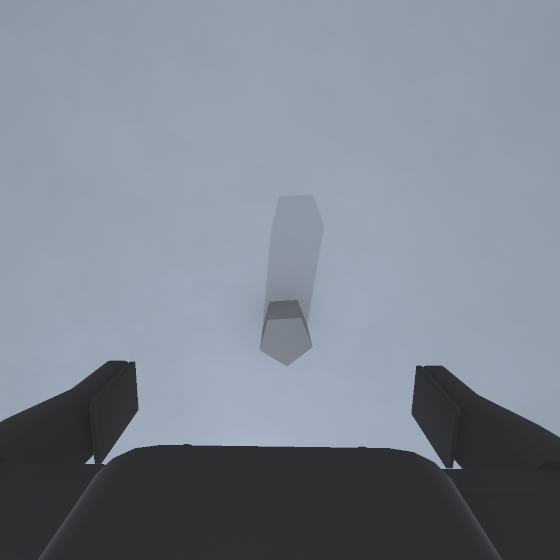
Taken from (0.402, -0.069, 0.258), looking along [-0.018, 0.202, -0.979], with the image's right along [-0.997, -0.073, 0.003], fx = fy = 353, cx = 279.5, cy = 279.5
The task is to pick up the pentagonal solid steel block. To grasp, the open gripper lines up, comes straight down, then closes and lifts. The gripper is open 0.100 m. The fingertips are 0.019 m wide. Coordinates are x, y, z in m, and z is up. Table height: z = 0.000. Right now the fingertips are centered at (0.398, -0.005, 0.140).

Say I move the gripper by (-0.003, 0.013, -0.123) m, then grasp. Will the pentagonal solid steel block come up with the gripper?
Yes

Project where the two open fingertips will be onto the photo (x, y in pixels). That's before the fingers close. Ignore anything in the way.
(209, 317) and (350, 319)
